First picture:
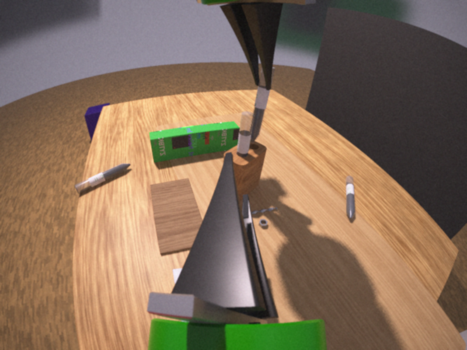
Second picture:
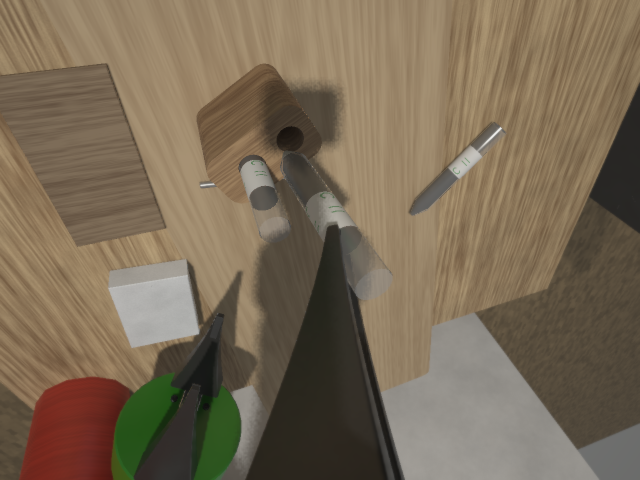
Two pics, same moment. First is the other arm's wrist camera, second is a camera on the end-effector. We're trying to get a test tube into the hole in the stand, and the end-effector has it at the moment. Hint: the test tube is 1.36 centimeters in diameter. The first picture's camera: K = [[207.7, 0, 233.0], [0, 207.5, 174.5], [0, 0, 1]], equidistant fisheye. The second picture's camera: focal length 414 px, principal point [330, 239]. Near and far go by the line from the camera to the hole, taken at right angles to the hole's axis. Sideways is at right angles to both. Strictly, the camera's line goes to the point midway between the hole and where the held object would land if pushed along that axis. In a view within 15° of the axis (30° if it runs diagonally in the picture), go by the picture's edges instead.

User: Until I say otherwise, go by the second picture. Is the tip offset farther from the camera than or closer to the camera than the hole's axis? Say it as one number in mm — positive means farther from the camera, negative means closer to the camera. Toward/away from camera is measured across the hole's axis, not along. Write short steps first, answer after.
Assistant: The second picture: tip at [286, 153], hole at [290, 139]
The first picture: tip at [252, 142], hole at [253, 146]
Let g be the gap along the axis, d the offset away from the second picture's camera, and s the offset to the right in the second picture
s ≈ -5.0 mm
In the second picture it looks 5.0 mm out along the axis: 0.5 g + 0.87 d + 0.02 s = 5.0
In the first picture it looks 4.7 mm out along the axis: 0.85 g - 0.33 d + 0.41 s = 4.7
Solving: g = 8.4 mm, d = 1.1 mm
Answer: 1.1
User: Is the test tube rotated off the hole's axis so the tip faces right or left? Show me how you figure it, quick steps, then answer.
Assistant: Tip at [286, 153]
50 mm back along its center line: [323, 209]
If it were straight, that would be at [315, 213]
The difference has a component of 8.7 px right
At about 2.49 px/mm, that's 8.7 / 2.49 = 3.5 mm
Its back end leans asin(3.5 / 50) = 4° that way, so its tip points left
Answer: Left
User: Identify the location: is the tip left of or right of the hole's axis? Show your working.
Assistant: Tip at [286, 153], hole at [290, 139]
Gap along the axis ≈ 8.3 mm
Pushed straight in, it lands at [282, 145]
Its miss has a component of 10.0 px left
Scale that way ≈ 2.0 px/mm
Offset = 10.0 / 2.0 = 5.0 mm
Answer: Left
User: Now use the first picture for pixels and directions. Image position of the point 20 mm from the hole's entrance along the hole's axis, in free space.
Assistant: [255, 133]
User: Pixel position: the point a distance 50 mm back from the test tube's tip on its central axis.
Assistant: [260, 104]
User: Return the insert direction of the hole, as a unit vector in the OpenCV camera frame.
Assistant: [-0.09, 0.76, 0.65]
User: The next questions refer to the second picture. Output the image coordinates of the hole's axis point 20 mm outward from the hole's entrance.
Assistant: [300, 159]
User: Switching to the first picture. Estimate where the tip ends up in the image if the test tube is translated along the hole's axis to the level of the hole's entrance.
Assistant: [251, 148]
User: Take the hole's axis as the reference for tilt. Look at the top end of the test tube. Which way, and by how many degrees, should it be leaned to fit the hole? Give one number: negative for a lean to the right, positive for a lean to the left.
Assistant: +3°
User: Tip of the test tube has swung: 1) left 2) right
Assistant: 1
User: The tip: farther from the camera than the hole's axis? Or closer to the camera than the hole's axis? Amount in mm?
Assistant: Closer, 4.5 mm
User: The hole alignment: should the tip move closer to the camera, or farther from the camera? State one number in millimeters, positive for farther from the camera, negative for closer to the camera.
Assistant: 4.5
